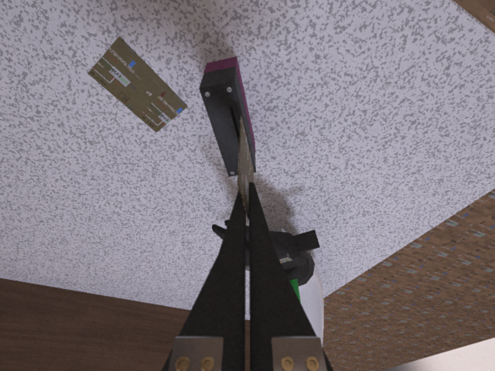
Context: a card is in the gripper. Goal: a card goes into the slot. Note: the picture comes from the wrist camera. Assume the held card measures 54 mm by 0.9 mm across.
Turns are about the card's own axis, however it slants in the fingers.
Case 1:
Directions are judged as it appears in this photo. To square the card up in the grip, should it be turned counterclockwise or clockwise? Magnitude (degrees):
clockwise, 11°

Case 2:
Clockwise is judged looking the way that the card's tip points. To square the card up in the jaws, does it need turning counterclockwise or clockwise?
clockwise

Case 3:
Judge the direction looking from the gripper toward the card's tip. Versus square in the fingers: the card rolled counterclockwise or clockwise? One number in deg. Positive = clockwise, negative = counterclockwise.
-11
